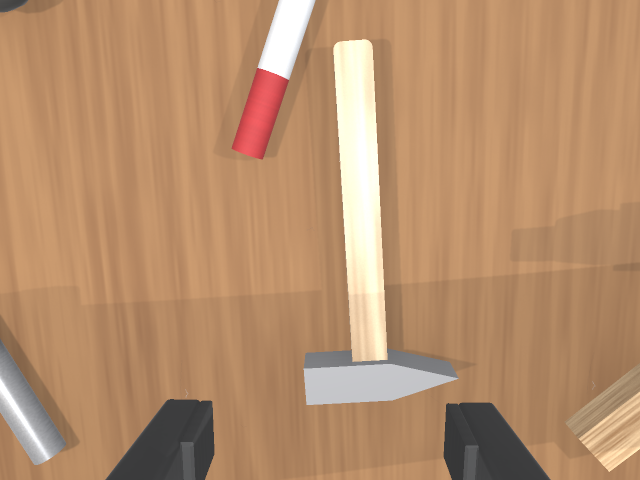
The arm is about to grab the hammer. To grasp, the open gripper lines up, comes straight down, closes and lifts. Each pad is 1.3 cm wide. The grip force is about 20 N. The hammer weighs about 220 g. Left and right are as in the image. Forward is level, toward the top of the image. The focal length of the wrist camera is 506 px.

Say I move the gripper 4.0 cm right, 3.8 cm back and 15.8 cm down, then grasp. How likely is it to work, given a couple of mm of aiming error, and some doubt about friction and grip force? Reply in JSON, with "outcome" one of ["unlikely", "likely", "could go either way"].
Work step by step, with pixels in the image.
Open fingertips: (358, 330) and (450, 331)
Their height above the table: 0.4 cm
Way in: a finger hits the hammer at (355, 327).
Answer: {"outcome": "unlikely"}

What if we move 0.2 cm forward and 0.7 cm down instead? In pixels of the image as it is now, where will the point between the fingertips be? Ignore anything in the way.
(328, 404)

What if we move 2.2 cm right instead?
(430, 429)

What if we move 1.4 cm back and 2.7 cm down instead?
(328, 419)
